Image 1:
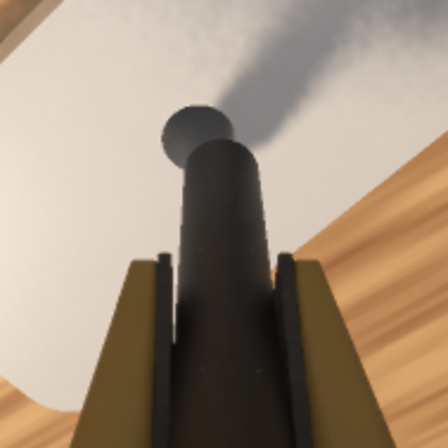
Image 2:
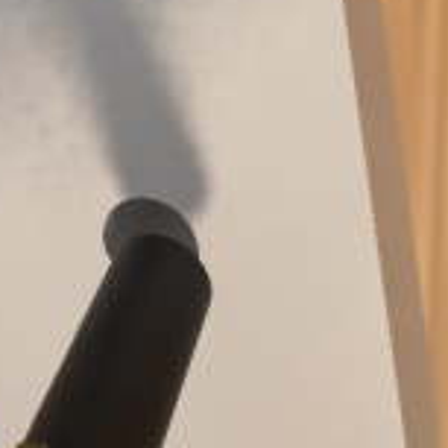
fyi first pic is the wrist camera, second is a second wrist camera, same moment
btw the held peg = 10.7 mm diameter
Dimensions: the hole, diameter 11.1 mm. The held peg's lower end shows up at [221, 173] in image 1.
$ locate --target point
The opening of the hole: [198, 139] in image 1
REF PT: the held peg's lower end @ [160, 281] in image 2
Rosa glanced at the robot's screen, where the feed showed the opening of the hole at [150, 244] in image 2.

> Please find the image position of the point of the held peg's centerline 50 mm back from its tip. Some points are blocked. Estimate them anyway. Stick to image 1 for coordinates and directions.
[228, 419]
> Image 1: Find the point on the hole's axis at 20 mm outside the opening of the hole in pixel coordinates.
[199, 201]
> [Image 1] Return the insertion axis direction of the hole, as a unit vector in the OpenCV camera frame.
[0.01, -0.39, 0.92]
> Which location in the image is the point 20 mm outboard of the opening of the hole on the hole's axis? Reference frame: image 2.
[93, 369]
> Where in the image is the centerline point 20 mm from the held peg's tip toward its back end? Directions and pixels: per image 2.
[100, 429]
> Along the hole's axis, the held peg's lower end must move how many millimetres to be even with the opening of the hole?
7.9 mm
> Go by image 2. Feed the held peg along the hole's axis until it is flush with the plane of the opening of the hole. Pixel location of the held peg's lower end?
[179, 237]
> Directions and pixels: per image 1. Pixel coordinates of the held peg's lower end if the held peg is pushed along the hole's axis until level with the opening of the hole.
[219, 150]
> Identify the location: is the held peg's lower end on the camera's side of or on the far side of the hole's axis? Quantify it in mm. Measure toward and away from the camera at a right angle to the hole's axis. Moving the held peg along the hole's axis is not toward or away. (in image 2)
camera's side, 2.7 mm
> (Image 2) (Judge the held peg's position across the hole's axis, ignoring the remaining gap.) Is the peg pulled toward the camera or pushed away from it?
pulled
